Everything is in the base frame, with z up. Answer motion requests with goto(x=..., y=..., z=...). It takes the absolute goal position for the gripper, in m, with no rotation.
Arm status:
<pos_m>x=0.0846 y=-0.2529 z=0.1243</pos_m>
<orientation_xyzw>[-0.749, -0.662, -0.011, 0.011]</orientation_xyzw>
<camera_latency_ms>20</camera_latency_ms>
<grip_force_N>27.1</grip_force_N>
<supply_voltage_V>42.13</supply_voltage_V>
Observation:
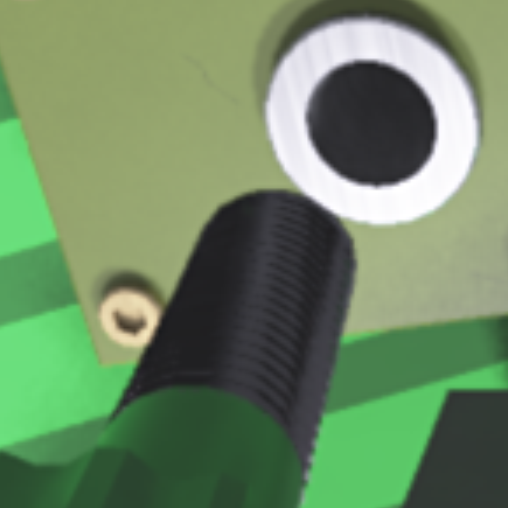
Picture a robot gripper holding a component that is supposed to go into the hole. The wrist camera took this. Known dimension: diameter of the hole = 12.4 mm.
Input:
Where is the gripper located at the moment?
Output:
x=0.0846 y=-0.2529 z=0.1243
